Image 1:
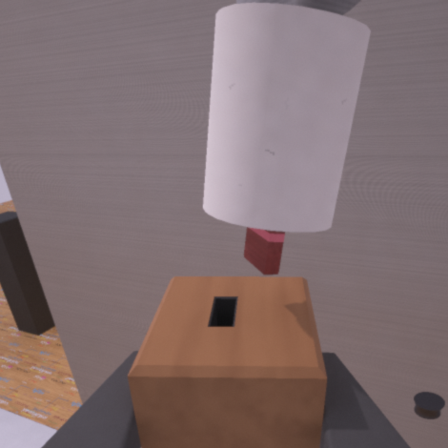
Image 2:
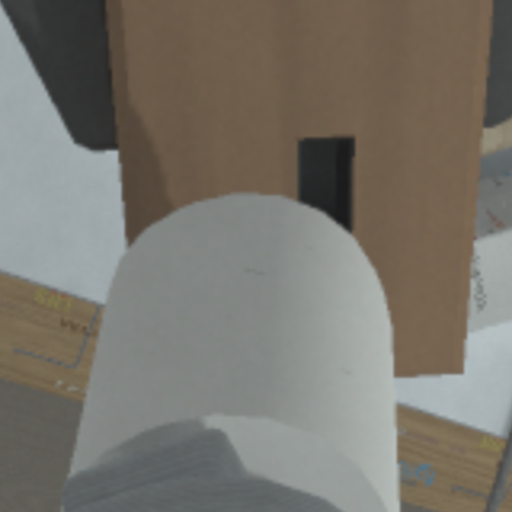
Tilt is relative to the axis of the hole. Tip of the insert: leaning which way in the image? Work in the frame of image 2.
Right
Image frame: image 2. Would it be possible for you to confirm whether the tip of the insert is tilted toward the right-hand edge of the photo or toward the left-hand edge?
It is tilted toward the right-hand edge.
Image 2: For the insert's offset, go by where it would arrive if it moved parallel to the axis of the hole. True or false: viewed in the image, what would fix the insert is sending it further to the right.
True
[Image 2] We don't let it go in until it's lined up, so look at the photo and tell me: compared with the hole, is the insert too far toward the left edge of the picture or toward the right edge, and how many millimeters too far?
Toward the left edge, 9 mm
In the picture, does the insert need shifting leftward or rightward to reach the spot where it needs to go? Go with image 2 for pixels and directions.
It needs shifting rightward.
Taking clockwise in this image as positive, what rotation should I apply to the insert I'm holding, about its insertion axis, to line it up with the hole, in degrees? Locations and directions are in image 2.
+22°
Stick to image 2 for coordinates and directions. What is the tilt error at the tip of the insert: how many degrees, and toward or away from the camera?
4° toward the camera
